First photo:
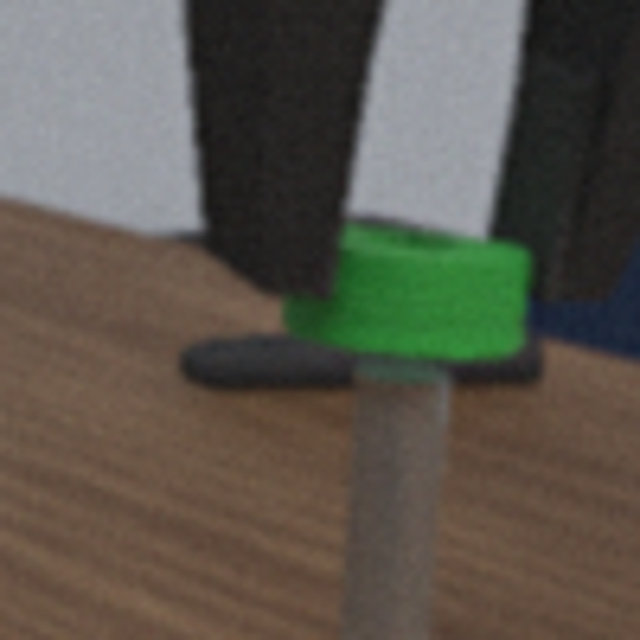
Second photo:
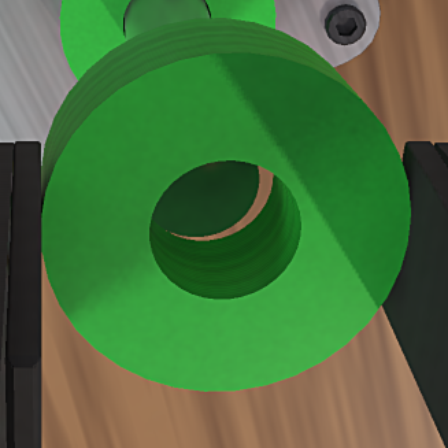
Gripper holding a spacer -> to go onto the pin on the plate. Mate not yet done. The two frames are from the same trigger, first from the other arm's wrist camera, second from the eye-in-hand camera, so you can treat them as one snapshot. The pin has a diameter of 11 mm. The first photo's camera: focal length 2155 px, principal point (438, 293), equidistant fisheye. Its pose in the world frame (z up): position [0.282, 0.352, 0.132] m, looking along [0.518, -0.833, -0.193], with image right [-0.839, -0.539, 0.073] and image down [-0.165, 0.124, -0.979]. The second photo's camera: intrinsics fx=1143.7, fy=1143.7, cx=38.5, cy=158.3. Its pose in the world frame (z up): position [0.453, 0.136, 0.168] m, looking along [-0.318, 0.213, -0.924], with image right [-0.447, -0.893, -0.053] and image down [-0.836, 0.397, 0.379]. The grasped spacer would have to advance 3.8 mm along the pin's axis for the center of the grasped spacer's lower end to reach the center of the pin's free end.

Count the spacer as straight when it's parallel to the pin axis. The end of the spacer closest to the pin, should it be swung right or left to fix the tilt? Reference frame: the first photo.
It should be swung right.
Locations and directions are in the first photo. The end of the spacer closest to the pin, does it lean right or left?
It leans left.
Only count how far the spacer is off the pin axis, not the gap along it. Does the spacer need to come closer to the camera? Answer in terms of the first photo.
Yes.
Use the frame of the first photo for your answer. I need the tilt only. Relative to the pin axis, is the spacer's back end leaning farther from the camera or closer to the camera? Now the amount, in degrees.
farther, 3 deg
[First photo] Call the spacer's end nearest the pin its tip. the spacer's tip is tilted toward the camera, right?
yes
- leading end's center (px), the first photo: (399, 336)
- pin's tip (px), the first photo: (403, 371)
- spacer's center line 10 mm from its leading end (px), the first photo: (408, 251)
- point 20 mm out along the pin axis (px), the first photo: (415, 201)
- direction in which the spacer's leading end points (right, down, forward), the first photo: [-0.10, 0.99, 0.14]
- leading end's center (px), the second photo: (205, 178)
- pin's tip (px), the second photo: (196, 181)
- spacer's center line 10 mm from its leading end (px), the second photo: (223, 225)
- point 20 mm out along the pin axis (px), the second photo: (217, 291)
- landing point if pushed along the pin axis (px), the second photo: (201, 161)
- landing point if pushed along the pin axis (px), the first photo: (397, 367)
